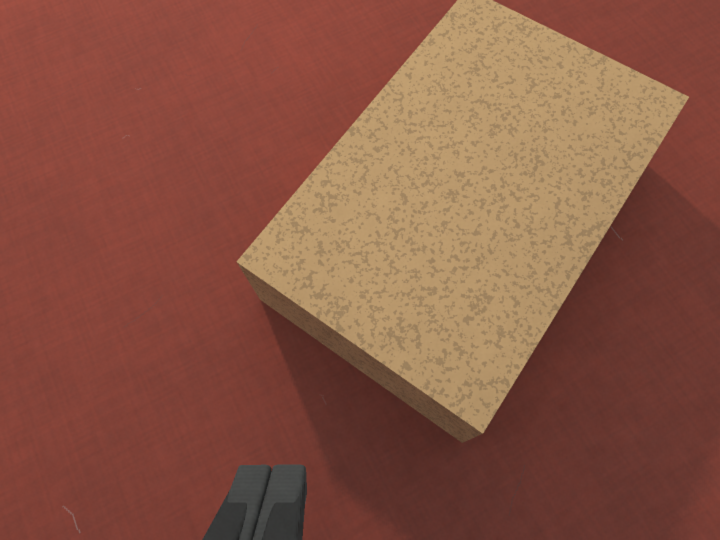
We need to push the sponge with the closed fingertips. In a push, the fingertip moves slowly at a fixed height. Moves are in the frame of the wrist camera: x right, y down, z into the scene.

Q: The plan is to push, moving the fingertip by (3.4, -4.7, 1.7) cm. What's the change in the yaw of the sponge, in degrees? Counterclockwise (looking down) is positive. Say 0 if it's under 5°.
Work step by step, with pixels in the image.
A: The push goes from (273, 479) to (417, 267).
In the image, it goes mostly up.
The center of mass is at (465, 202). Projected to the push's height, it's at (469, 187).
The push's line passes through the center of mass.
Pushing up, through the center of mass, slides it with almost no turn.
Answer: 0

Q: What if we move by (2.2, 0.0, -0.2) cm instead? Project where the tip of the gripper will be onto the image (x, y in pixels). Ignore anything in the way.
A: (373, 482)
